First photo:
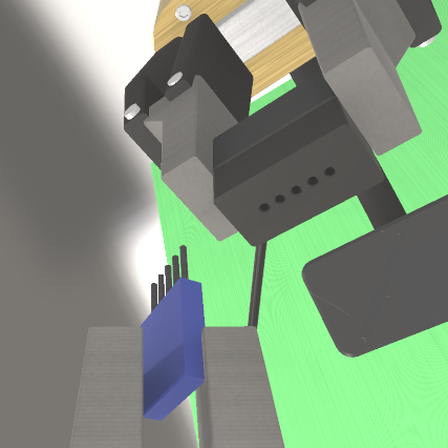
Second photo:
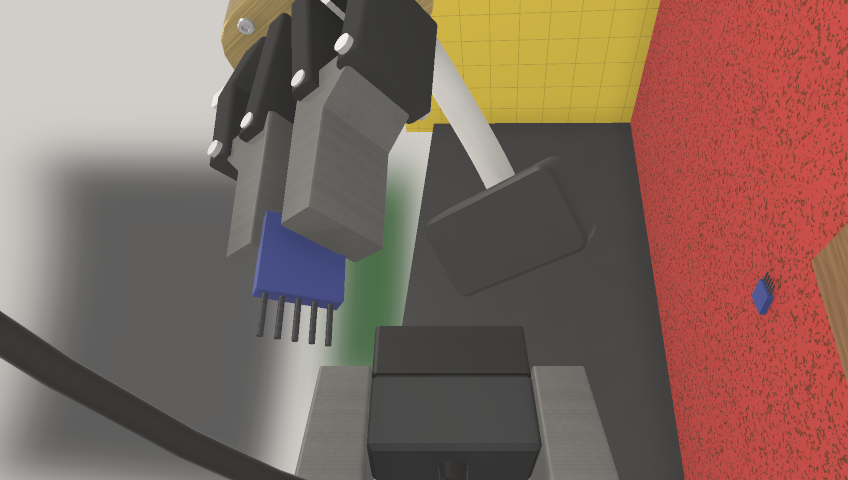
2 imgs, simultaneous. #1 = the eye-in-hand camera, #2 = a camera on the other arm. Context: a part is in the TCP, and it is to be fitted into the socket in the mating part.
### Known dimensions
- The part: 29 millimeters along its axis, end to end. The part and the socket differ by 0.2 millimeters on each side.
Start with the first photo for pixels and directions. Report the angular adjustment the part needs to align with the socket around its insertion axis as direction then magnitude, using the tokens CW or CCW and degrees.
CW 26

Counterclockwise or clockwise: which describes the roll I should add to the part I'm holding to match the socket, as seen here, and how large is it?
Clockwise, 26°.

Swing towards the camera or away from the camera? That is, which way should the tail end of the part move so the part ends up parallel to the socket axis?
Towards

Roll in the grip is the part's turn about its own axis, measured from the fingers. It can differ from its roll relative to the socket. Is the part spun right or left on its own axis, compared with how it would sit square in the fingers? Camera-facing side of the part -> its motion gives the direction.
Right

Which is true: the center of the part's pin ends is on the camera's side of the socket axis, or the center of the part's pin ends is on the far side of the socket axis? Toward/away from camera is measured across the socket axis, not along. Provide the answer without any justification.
Far side

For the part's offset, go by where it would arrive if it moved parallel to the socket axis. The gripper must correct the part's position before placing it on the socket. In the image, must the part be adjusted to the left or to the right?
To the right

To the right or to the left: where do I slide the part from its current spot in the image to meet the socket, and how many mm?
To the right, 25.8 mm
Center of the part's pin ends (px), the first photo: [168, 266]
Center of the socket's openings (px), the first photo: [296, 190]
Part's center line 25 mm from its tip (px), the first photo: [172, 379]
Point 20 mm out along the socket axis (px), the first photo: [311, 262]
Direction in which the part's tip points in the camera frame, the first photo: [-0.01, -0.72, 0.70]
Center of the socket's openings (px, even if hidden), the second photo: [448, 347]
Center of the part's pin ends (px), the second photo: [294, 340]
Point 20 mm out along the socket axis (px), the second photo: [445, 271]
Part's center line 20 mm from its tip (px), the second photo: [302, 256]
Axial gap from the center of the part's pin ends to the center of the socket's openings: 1.1 mm
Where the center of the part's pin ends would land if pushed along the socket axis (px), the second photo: [293, 345]
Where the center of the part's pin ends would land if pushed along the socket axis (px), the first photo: [168, 263]
